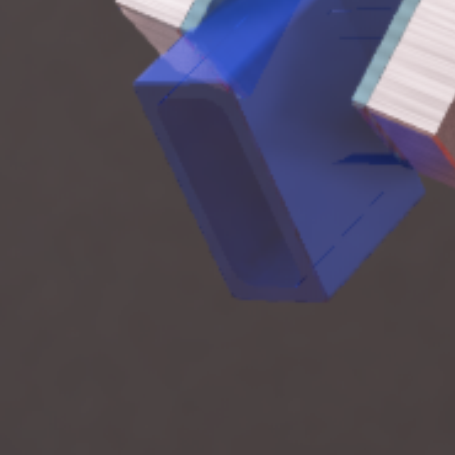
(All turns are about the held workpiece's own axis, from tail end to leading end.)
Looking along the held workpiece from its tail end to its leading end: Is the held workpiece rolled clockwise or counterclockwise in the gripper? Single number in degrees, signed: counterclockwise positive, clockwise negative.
-26
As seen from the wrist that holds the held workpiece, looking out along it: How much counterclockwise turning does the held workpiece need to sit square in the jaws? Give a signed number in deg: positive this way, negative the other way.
+26
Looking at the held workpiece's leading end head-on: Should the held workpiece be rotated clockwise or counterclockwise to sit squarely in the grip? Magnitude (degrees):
clockwise, 26°
